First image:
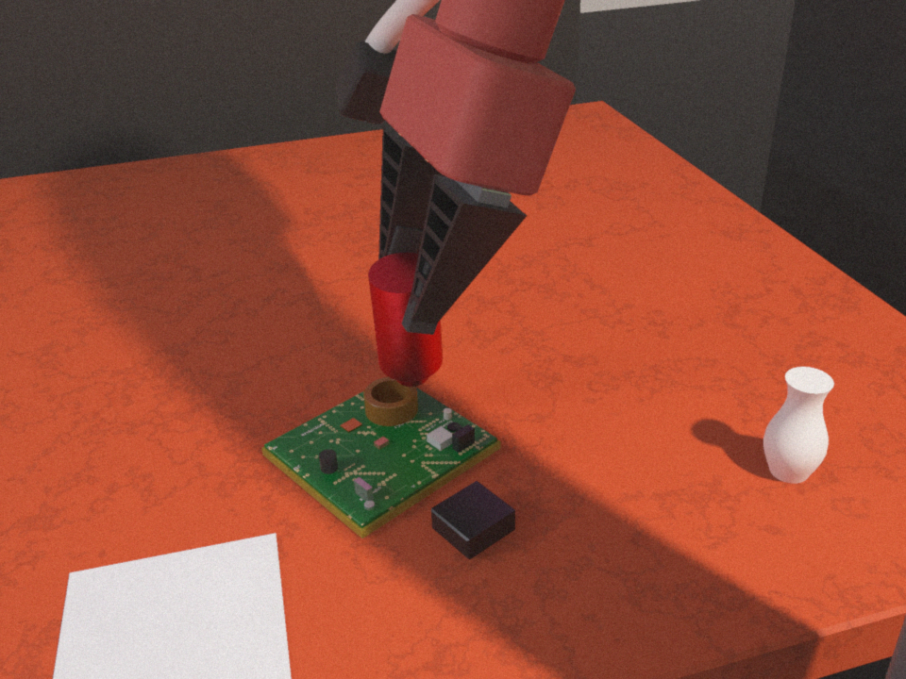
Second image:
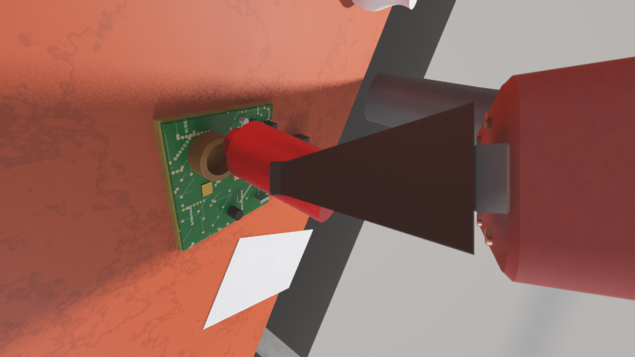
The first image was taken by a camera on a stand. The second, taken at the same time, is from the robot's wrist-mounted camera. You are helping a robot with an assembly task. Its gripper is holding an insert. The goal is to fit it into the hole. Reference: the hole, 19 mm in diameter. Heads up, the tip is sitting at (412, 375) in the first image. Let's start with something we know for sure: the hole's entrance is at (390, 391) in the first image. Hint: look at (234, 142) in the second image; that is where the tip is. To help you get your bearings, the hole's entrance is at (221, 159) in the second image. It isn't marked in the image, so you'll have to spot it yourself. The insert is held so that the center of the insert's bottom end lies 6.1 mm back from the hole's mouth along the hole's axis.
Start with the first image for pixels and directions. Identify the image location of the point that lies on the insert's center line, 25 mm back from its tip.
(408, 336)
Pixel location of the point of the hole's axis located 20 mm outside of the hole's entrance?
(387, 358)
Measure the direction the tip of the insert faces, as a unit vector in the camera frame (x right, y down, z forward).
[0.04, 0.77, 0.64]
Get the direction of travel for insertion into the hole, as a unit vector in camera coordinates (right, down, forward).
[0.03, 0.84, 0.54]
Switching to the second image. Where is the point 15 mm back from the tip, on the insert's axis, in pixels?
(256, 152)
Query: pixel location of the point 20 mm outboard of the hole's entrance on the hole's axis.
(246, 172)
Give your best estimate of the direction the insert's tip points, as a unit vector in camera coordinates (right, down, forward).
[-0.85, -0.41, 0.33]
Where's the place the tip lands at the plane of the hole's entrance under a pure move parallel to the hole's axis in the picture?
(227, 139)
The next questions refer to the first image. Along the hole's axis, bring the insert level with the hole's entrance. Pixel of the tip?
(413, 385)
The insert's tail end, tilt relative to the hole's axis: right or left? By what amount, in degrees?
1° left
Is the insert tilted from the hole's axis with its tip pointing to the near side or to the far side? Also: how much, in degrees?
7° to the far side
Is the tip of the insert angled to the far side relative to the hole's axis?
Yes
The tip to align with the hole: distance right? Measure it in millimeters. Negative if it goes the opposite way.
-11.5
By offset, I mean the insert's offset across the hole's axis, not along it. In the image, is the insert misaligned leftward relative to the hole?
No
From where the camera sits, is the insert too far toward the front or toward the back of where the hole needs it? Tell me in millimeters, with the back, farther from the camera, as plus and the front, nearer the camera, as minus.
+3.4 mm
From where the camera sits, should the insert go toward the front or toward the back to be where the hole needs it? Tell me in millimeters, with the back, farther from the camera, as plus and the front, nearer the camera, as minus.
-3.4 mm
